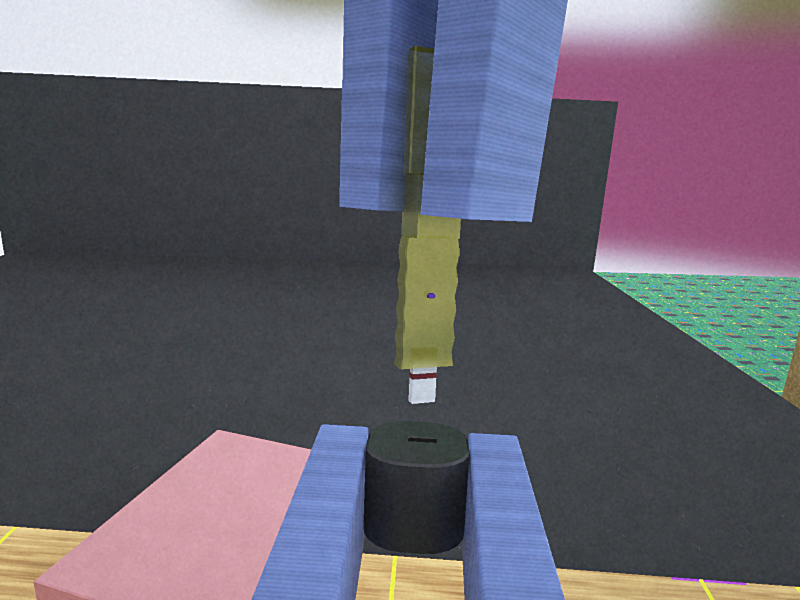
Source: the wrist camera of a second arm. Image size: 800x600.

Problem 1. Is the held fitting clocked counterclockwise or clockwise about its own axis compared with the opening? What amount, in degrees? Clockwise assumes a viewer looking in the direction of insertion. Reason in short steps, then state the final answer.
Across its leading end, its midline runs from [409, 402] to [433, 400]
Matched to the opening, that would run from [409, 400] to [434, 402]
So it's rolled about 23° counterclockwise
Final answer: 23 degrees counterclockwise

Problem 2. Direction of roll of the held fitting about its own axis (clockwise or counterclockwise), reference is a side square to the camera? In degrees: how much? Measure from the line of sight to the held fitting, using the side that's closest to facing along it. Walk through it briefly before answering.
Across its leading end, its midline runs from [409, 402] to [433, 400]
Square to the camera, that would run from [409, 400] to [434, 402]
So it's rolled about 24° counterclockwise
Final answer: 24 degrees counterclockwise

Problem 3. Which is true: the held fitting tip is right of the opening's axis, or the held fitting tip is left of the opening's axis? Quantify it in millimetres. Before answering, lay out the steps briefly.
Leading end at [421, 401], opening at [422, 439]
Gap along the axis ≈ 6.3 mm
Pushed straight in, it lands at [420, 433]
Its miss has a component of 2.2 px left
Scale that way ≈ 5.46 px/mm
Offset = 2.2 / 5.46 = 0.4 mm
Final answer: 0.4 mm left

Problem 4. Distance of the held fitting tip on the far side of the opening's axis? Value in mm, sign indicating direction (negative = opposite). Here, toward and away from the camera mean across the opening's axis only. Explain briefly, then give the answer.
Leading end at [421, 401], opening at [422, 439]
Gap along the axis ≈ 6.3 mm
Pushed straight in, it lands at [420, 433]
Its miss has a component of 5.8 px away from the camera
Scale that way ≈ 2.19 px/mm
Offset = 5.8 / 2.19 = 2.6 mm
Final answer: +2.6

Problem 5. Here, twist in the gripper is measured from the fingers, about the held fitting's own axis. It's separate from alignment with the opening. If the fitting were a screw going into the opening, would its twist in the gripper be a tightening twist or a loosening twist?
It would be a tightening twist of 31 degrees.

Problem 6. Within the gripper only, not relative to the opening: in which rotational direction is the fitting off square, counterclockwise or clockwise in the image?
Clockwise

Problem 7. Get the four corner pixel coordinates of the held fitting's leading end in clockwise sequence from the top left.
[408, 401], [431, 399], [435, 401], [411, 403]

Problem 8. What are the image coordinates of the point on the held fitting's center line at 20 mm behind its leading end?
[427, 294]

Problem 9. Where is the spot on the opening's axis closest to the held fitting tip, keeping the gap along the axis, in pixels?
[423, 406]
